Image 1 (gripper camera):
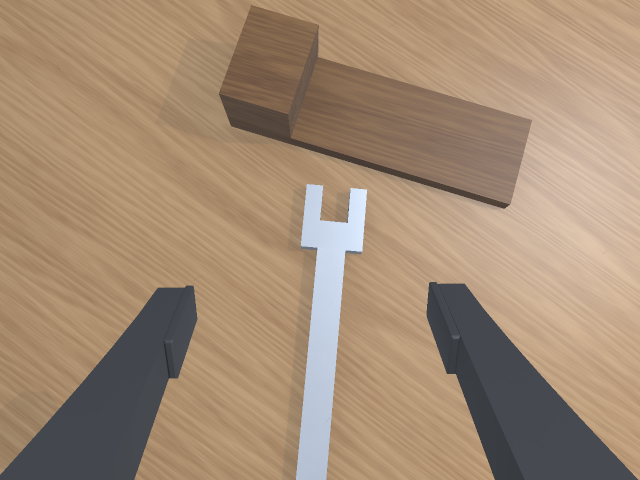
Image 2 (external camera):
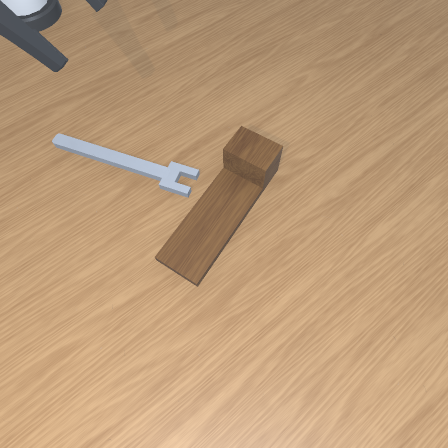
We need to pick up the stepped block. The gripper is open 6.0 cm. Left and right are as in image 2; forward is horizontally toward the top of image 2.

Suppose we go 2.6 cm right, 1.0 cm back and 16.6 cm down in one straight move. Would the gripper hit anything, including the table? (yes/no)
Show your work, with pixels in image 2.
Path of the gripper's tip: (83, 34) to (161, 173)
Height above the table: 15.8 cm to -0.8 cm
After 15.8 cm, a finger hits the table at (164, 147).
Answer: yes
